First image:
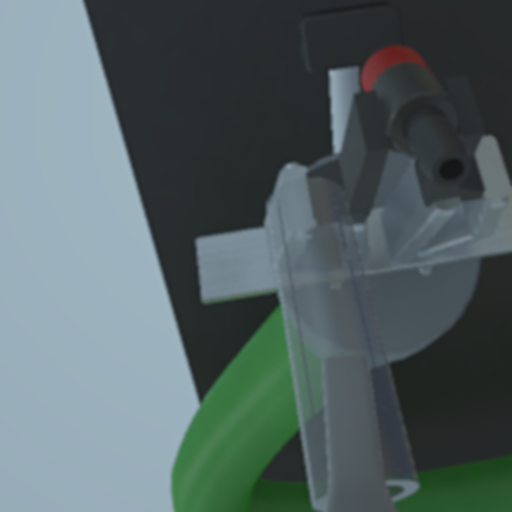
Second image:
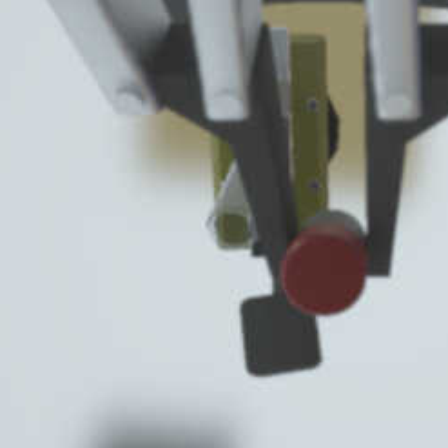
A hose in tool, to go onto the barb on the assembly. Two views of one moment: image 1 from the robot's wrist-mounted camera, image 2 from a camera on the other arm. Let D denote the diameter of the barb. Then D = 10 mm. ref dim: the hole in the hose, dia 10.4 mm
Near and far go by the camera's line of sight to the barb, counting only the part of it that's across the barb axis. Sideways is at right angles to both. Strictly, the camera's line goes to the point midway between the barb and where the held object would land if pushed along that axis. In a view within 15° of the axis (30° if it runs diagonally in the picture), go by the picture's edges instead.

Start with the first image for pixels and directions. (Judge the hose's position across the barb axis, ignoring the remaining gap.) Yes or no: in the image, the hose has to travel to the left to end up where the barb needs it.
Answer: No

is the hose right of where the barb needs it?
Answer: no

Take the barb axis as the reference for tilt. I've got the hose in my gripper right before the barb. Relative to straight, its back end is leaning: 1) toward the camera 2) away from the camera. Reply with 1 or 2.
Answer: 2

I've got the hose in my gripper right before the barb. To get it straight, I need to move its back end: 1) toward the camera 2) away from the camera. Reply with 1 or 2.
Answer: 1
